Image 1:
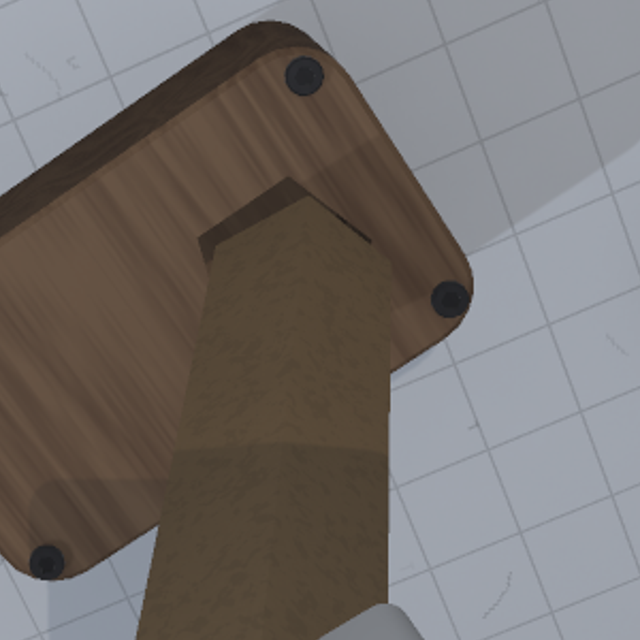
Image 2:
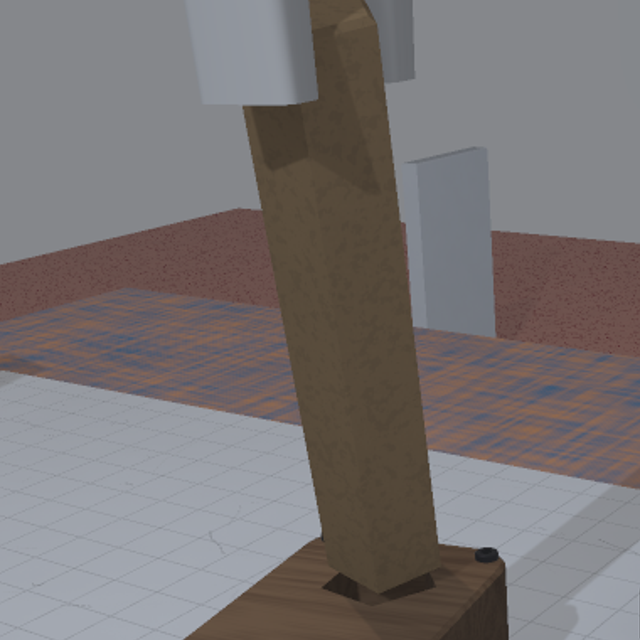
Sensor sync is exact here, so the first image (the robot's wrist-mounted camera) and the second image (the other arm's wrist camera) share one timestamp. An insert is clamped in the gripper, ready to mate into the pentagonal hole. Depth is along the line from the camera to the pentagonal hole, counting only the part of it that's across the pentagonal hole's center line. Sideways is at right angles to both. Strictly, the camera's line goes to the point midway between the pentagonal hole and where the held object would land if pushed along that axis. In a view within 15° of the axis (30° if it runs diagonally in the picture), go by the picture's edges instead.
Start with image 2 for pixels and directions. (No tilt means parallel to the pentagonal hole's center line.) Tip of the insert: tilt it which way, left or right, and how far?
3° to the left
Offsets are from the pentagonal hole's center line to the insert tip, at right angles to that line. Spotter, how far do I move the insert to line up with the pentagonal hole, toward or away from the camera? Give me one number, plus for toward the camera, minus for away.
+0.8 mm
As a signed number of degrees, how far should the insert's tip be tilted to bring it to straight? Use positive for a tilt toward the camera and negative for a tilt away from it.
+15°
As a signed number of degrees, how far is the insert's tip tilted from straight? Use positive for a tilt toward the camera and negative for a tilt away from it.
-15°
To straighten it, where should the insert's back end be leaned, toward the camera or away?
It should be leaned away from the camera.
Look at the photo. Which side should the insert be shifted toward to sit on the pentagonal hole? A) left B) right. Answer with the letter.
A
